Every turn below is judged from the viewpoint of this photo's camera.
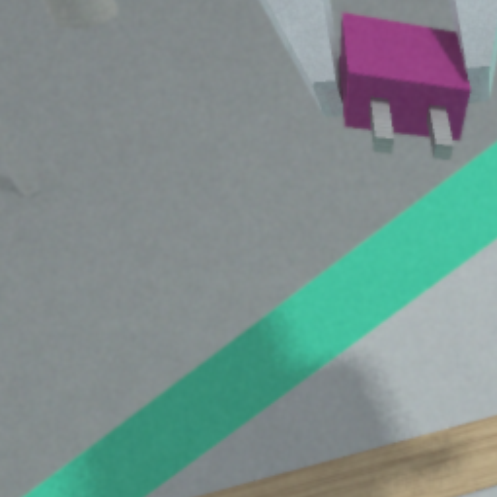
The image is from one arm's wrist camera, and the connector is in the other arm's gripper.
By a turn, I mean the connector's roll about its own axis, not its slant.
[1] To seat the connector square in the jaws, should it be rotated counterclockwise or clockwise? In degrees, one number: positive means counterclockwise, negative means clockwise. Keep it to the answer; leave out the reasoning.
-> 15
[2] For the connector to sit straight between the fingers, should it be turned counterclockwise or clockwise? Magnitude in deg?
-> 15° counterclockwise
